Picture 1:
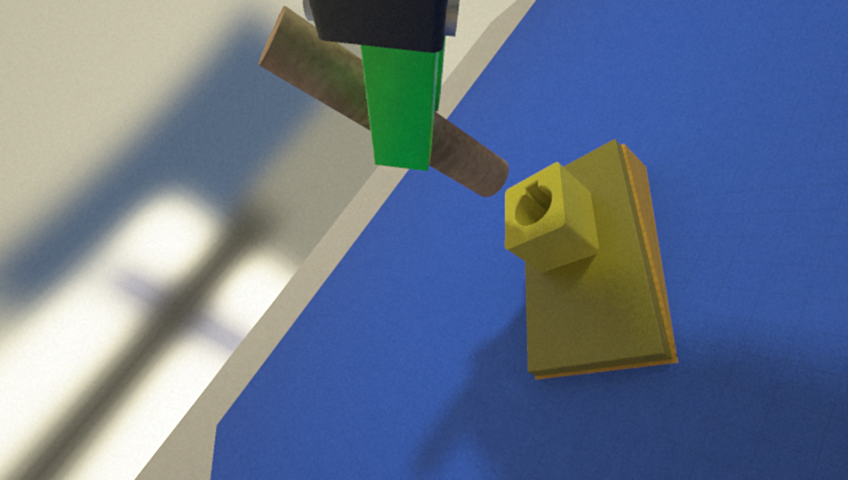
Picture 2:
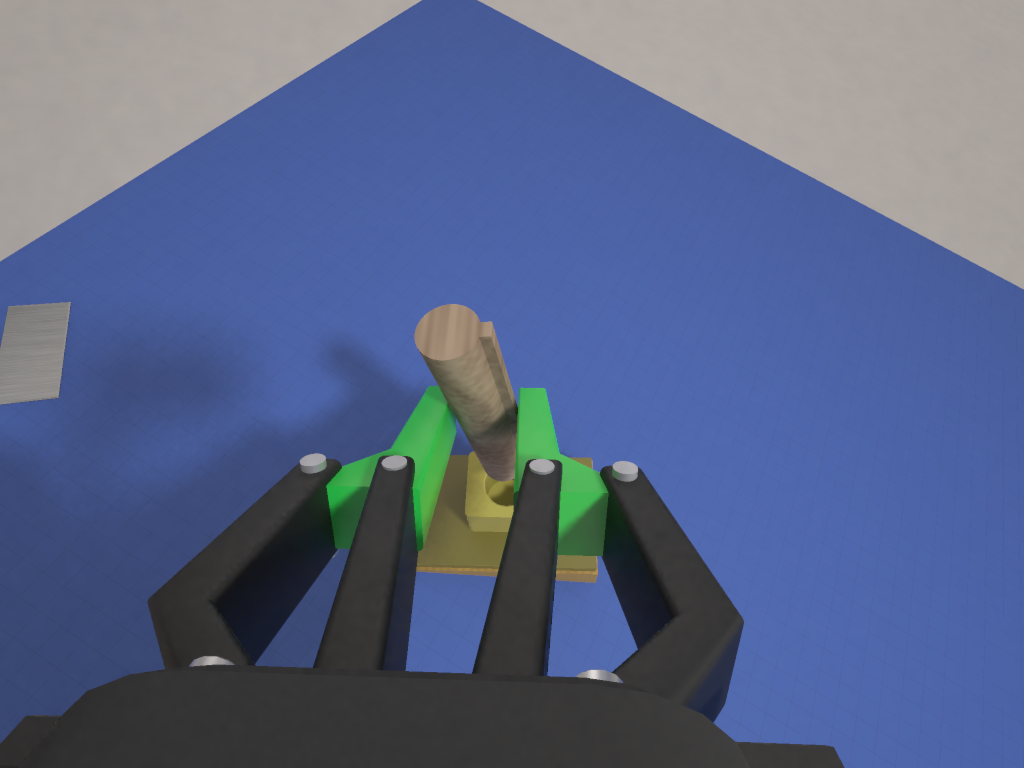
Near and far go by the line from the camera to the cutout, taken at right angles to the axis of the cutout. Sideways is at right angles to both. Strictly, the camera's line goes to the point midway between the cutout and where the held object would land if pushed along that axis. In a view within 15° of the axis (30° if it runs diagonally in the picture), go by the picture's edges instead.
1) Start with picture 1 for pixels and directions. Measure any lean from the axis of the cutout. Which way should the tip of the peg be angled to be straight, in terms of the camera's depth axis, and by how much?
Toward the camera, 6°
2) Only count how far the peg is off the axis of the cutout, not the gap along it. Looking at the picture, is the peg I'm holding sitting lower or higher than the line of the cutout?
lower
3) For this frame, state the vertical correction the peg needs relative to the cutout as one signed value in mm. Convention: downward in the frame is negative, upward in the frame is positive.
+1 mm
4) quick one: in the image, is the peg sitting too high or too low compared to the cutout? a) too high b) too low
b
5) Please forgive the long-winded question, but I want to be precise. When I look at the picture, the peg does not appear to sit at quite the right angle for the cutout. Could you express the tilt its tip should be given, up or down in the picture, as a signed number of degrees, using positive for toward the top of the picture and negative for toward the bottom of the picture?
-4°
